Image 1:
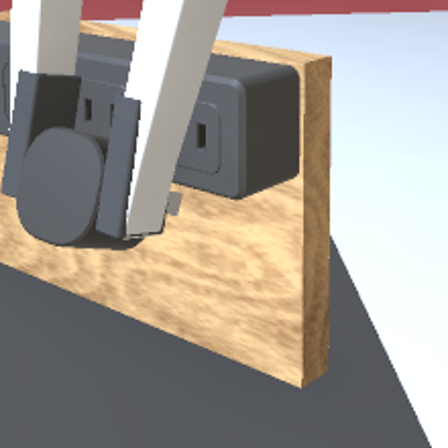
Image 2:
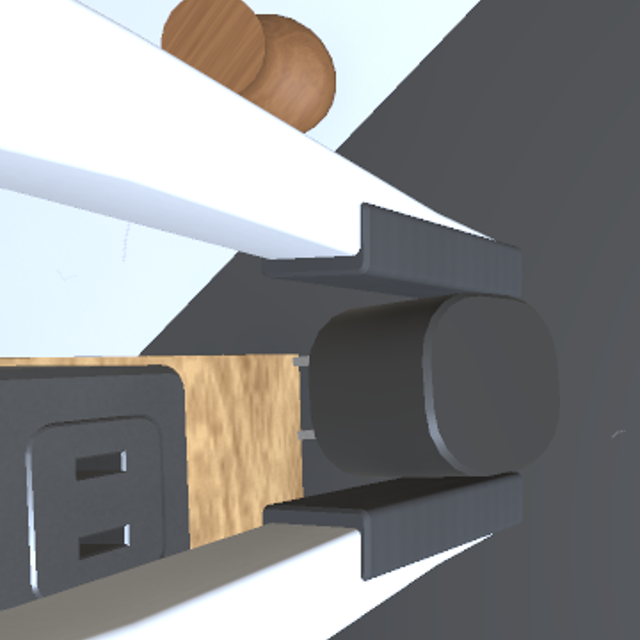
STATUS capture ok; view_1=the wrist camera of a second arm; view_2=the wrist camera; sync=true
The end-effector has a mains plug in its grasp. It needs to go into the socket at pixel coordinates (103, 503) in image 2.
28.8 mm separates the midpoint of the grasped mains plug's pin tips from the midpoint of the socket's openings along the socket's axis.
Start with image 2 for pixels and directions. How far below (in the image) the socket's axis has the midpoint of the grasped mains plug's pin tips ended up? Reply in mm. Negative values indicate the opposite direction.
-17.9
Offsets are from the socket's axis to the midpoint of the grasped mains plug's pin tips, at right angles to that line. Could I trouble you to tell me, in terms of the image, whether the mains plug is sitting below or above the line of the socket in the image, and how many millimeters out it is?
Above, 17.9 mm
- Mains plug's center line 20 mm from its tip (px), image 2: (393, 391)
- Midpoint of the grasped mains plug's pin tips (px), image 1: (161, 198)
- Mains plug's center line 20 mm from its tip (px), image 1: (116, 192)
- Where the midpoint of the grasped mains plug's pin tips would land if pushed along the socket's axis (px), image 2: (153, 398)
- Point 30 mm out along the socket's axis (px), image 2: (280, 503)
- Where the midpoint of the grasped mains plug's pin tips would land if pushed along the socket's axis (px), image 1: (227, 174)
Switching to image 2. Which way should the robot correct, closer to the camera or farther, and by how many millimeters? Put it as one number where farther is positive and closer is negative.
-7.4 mm
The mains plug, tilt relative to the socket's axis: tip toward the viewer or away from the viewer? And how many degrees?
20 degrees away
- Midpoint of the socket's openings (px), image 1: (186, 133)
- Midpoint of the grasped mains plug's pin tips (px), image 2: (311, 397)
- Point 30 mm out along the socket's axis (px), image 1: (116, 154)
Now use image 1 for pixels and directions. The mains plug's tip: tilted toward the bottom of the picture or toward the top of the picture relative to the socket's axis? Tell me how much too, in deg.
16 degrees down
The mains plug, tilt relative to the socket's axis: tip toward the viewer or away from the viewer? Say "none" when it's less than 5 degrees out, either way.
Away
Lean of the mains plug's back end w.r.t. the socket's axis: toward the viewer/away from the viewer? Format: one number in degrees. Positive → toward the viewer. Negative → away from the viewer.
+12
